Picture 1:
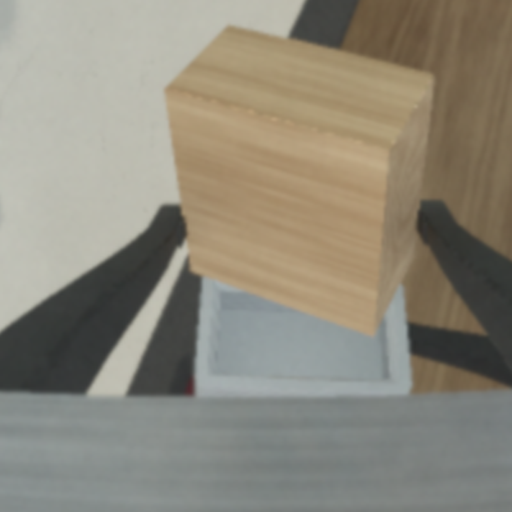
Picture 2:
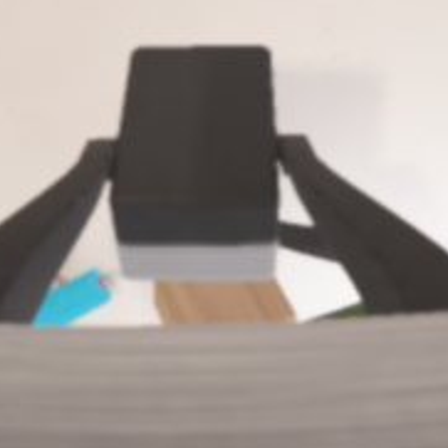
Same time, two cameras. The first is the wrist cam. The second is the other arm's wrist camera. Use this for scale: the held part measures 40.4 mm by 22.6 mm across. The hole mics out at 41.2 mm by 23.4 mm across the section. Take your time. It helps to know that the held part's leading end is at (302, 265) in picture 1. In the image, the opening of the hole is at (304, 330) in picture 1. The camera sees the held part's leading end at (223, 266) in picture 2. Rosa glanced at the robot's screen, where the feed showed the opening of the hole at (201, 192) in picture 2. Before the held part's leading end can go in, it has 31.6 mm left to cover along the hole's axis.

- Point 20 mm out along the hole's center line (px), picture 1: (312, 281)
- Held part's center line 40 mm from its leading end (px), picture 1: (300, 110)
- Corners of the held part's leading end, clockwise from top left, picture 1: (242, 203), (413, 258), (373, 337), (191, 271)
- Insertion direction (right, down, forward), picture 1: [-0.08, 0.66, 0.75]
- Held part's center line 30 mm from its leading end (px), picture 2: (216, 321)
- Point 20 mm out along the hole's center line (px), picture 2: (204, 248)
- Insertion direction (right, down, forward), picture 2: [-0.04, -0.73, -0.68]
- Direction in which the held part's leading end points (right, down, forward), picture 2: [0.04, -0.65, -0.76]
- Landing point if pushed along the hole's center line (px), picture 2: (221, 181)
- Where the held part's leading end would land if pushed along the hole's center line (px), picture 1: (290, 345)
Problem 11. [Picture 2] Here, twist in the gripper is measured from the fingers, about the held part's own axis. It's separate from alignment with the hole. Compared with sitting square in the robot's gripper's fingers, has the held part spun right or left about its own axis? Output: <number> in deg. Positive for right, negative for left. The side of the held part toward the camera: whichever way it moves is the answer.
26
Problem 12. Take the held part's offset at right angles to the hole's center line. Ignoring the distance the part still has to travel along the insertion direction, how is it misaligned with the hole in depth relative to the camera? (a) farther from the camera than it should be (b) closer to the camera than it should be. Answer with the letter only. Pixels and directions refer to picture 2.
a
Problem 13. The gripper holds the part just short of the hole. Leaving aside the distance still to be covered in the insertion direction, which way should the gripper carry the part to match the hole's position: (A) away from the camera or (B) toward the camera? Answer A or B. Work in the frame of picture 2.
B
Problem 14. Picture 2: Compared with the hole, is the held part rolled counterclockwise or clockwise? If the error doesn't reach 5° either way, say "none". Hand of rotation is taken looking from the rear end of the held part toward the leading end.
Clockwise
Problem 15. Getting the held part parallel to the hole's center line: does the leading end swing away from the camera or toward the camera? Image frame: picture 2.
Away
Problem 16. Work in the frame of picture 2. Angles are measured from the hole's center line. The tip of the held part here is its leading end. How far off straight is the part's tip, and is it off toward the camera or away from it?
6°, toward the camera
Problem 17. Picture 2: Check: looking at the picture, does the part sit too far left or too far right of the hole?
Too far right
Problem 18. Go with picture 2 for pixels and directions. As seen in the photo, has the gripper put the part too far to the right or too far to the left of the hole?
It has put it too far to the right.
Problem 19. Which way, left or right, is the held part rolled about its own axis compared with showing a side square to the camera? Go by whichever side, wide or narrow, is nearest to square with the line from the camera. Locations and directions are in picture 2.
Right
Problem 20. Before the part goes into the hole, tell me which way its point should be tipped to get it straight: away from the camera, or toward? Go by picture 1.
Away
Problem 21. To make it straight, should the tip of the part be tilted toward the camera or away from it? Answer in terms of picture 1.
The tip should be tilted 4° away from the camera.
